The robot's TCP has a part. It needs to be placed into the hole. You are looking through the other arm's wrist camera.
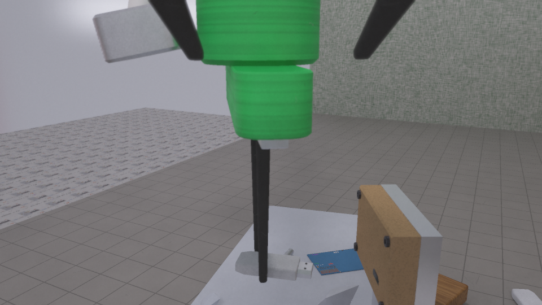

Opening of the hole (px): [375, 275]
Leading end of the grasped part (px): [312, 270]
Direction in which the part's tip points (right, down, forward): [0.98, 0.07, -0.18]
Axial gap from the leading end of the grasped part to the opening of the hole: 40 mm
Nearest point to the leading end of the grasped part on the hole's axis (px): [312, 275]
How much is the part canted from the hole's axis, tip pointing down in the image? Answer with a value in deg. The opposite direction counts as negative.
6
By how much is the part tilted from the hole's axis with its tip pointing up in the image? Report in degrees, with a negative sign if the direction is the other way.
-6
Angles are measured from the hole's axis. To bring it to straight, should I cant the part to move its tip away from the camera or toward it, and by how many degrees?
Tip away from the camera, 10°
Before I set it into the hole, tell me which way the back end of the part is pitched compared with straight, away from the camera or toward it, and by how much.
Away from the camera by 10°
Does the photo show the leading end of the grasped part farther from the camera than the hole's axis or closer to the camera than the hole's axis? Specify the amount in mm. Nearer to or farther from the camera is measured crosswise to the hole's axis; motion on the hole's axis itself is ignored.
Hard to tell from this view: probably between 3 mm closer and 9 mm farther. I'd look again from closer, or from another side.
